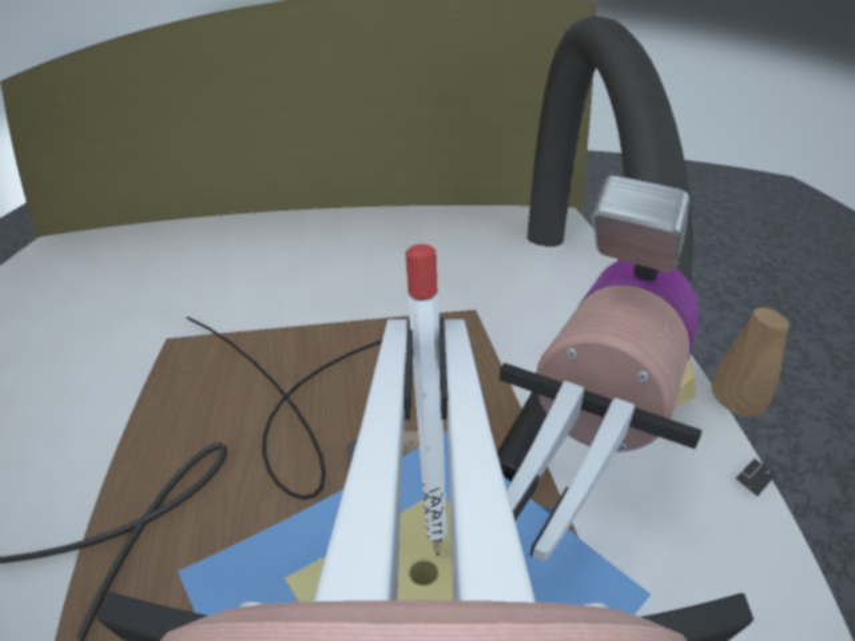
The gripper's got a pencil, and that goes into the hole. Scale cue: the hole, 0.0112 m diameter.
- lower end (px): x=437, y=555
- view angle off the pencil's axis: 32.6 degrees
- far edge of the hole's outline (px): x=423, y=559

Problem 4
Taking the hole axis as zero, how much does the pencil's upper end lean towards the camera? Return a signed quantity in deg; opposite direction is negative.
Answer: -3.6

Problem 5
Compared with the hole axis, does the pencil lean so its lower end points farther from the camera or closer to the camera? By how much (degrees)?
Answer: closer, 3.6 degrees
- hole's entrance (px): x=423, y=571
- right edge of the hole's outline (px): x=438, y=571
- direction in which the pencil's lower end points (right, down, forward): [0.05, 0.87, 0.48]

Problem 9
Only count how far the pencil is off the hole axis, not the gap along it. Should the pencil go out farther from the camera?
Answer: No
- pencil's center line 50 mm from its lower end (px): x=433, y=471
